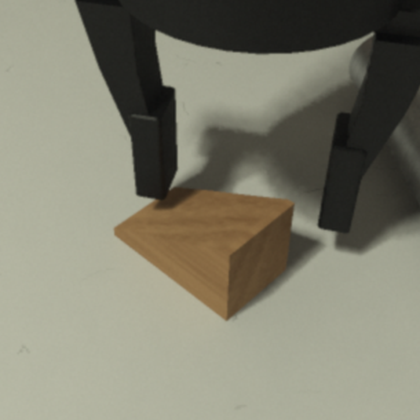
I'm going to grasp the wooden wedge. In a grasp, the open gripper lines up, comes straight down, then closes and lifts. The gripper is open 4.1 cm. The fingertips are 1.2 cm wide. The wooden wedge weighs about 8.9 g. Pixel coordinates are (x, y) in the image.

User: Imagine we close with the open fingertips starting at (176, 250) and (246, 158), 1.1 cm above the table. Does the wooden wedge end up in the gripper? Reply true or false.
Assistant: false
